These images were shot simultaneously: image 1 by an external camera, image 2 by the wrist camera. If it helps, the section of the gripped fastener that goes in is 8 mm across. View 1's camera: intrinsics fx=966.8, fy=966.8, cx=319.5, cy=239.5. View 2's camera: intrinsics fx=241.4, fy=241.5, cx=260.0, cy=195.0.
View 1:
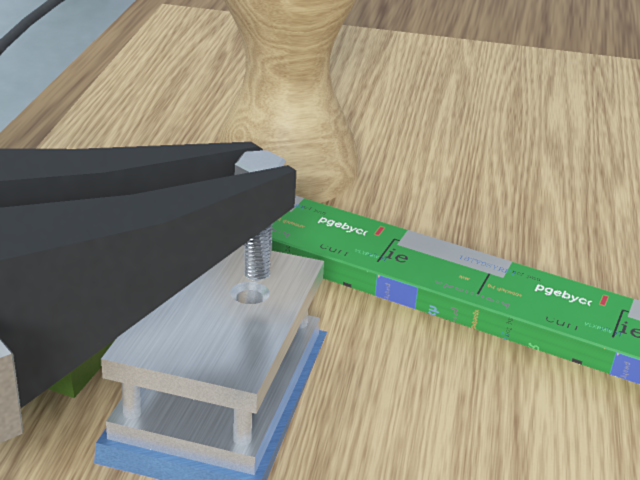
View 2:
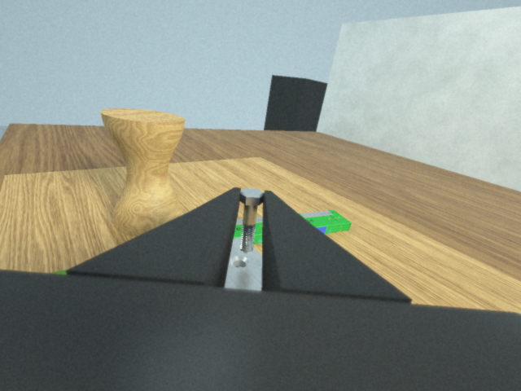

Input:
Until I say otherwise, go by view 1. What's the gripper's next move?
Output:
Shift the gripped fastener 2 mm left and 3 mm away from the camera. Then push it straight in.
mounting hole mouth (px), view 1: (250, 292)
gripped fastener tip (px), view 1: (257, 273)
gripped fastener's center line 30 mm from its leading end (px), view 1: (259, 184)
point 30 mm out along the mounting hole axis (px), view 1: (252, 206)
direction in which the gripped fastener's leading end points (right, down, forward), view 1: [-0.06, 0.85, 0.52]
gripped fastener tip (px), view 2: (246, 250)
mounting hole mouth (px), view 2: (239, 261)
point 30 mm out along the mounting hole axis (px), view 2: (243, 217)
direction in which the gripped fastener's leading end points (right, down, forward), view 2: [-0.10, 0.93, 0.35]
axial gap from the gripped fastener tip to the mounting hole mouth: 9 mm
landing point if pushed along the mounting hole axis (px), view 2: (245, 262)
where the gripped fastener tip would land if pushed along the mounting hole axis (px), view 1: (256, 298)
